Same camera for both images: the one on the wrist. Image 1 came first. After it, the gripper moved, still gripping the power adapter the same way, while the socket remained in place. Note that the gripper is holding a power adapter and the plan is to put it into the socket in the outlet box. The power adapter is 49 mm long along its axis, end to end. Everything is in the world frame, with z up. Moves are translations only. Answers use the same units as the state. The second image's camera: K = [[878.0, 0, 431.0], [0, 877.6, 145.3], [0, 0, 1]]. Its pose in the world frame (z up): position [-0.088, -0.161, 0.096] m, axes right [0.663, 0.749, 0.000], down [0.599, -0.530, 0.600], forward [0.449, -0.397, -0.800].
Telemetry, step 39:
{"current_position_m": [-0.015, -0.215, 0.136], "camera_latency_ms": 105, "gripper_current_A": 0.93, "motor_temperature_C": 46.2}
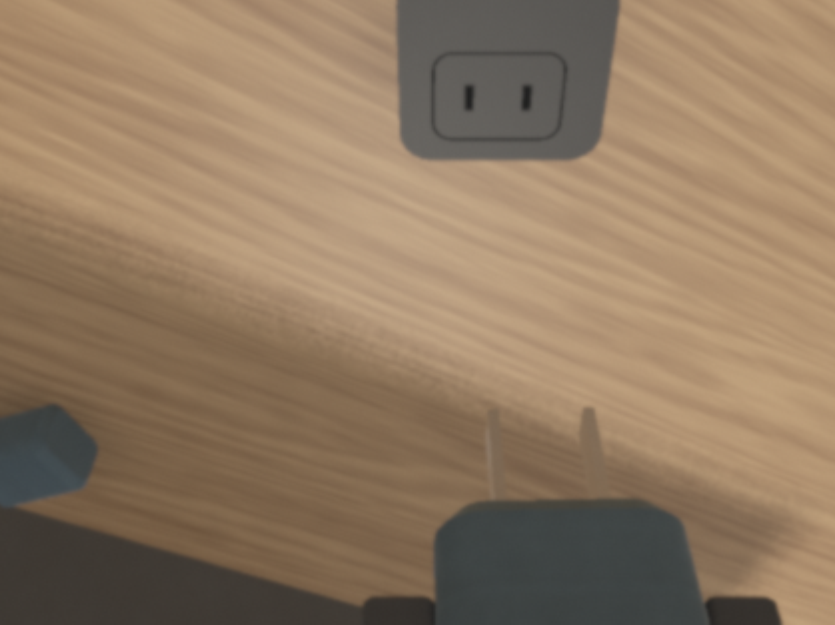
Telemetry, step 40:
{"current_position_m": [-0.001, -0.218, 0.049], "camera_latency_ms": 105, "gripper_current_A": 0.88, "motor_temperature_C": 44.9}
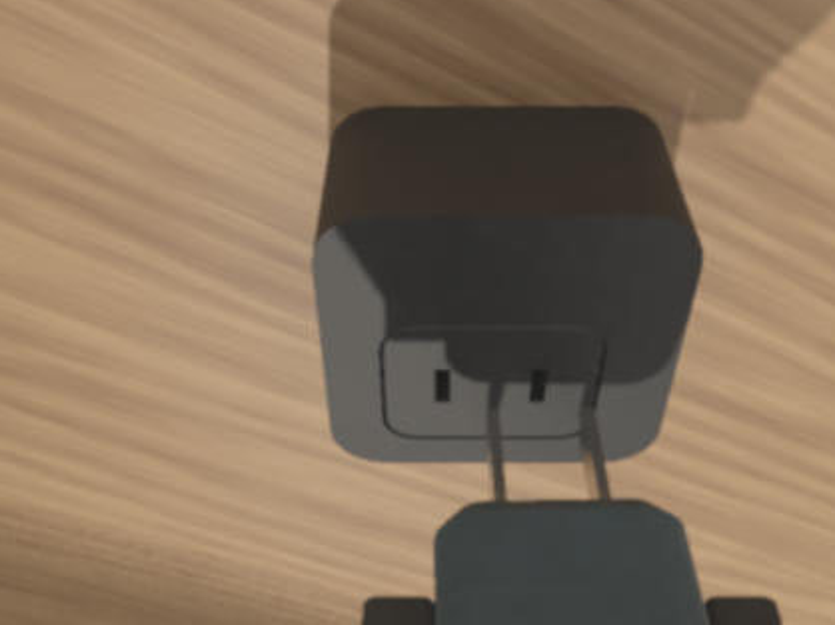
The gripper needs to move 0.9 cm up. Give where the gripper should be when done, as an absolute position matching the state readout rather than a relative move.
[-0.001, -0.218, 0.058]
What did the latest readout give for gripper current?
0.88 A
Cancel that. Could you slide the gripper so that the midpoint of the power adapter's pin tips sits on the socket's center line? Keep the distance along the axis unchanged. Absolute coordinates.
[-0.009, -0.219, 0.049]
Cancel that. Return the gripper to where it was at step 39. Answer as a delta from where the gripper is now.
[-0.014, 0.003, 0.087]
